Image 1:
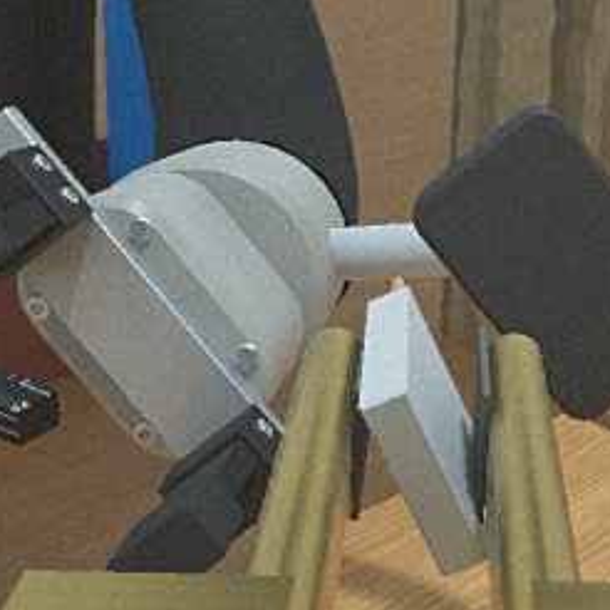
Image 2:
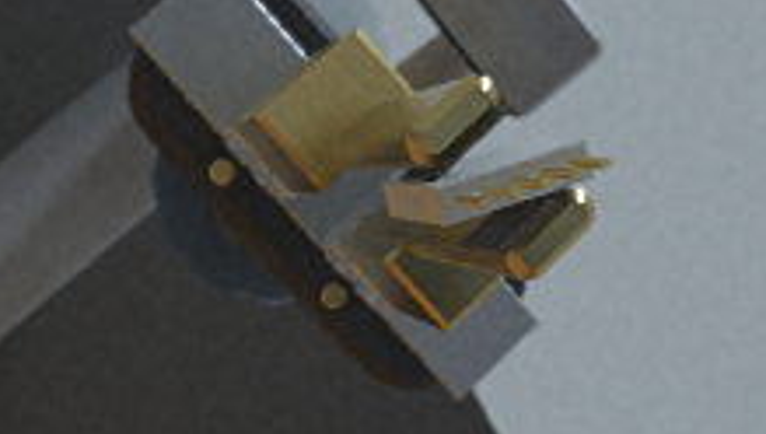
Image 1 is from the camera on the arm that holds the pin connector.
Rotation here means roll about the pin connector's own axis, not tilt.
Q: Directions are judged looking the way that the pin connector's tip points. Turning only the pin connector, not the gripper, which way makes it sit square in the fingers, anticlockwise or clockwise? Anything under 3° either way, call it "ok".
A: clockwise

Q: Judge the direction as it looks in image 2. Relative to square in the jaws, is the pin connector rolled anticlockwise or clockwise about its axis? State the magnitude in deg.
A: clockwise, 26°

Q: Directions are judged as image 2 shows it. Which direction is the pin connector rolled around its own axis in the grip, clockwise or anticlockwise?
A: clockwise
